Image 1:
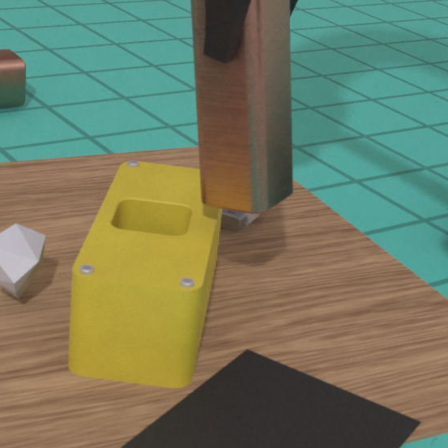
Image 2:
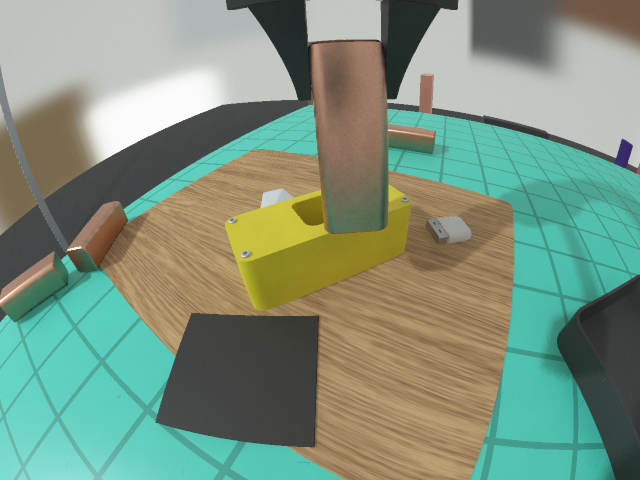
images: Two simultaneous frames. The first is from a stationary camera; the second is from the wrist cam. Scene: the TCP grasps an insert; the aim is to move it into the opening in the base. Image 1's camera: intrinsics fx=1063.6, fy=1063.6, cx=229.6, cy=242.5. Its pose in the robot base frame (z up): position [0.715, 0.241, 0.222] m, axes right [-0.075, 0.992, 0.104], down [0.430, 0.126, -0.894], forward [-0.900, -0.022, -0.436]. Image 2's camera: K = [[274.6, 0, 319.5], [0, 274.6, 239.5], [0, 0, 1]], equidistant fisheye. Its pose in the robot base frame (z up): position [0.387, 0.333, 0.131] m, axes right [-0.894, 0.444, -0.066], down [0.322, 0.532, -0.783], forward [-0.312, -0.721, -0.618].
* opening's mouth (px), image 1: [152, 216]
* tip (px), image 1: [247, 198]
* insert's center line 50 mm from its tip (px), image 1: [243, 75]
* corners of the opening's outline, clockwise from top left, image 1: [121, 196], [194, 205], [185, 236], [108, 227]
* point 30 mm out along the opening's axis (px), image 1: [158, 146]
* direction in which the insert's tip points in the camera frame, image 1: [0.04, 0.92, 0.38]
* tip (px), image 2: [354, 219]
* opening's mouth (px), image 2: [321, 207]
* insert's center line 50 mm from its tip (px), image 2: [349, 117]
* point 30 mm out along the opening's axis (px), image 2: [317, 163]
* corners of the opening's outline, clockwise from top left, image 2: [289, 204], [331, 191], [354, 212], [308, 227]
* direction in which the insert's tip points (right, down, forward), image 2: [0.08, 0.87, 0.49]
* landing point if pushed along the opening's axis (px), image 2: [354, 239]
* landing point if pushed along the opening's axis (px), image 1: [244, 226]
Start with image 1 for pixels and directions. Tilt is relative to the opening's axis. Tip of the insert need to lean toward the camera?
No
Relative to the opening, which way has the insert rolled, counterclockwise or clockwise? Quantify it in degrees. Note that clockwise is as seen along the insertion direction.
clockwise, 26°
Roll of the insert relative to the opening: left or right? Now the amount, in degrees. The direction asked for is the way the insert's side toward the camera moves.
left, 26°
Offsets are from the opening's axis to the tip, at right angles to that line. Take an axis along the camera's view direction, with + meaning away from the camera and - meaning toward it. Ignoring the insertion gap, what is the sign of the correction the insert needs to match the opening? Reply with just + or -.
+
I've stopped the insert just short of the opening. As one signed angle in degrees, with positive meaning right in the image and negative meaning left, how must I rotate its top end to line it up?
8°
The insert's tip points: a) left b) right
b
